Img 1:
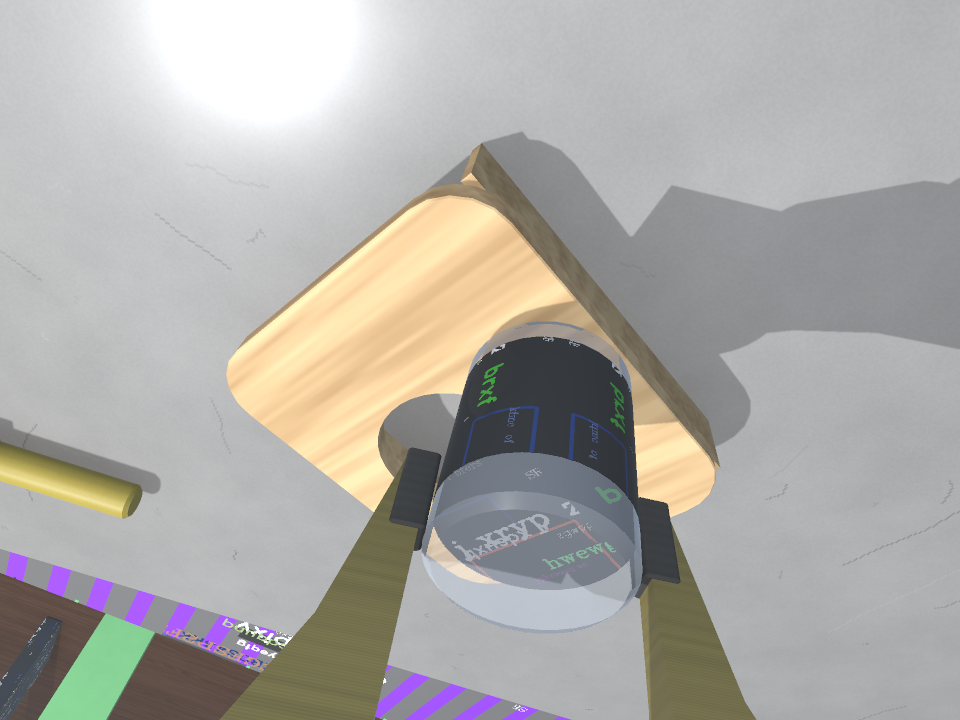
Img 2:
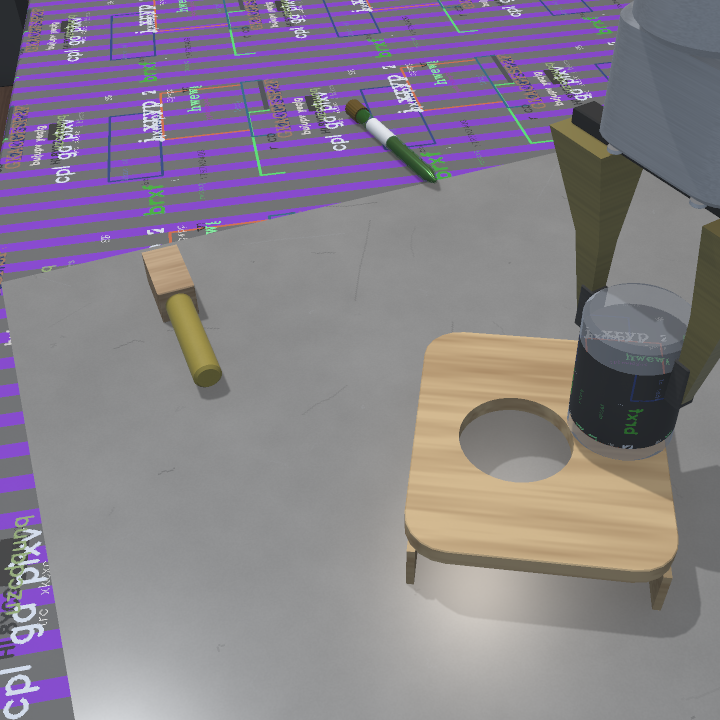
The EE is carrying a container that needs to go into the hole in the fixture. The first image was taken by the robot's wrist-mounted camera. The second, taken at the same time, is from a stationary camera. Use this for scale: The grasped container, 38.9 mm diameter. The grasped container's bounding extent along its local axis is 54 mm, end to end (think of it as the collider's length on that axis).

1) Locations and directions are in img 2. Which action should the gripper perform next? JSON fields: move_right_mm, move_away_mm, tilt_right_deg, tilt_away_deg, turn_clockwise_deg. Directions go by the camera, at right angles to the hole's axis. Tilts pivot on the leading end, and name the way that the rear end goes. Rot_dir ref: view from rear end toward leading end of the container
{"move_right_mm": -36.4, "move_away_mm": -13.1, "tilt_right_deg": 2, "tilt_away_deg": -1, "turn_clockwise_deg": 0}
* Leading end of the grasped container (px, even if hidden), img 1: (548, 384)
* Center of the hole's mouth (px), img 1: (454, 453)
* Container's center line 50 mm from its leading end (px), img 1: (530, 557)
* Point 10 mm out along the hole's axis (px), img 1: (448, 479)
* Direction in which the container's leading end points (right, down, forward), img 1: [0.15, -0.59, 0.79]
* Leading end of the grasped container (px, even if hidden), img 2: (618, 426)
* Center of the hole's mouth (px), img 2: (515, 438)
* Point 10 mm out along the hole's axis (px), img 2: (518, 420)
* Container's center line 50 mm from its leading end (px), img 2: (639, 323)
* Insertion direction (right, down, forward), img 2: [0.02, 0.73, 0.68]
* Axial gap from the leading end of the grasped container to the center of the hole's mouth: 4.1 mm
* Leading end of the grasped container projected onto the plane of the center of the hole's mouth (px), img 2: (617, 433)
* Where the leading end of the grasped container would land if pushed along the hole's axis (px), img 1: (549, 374)
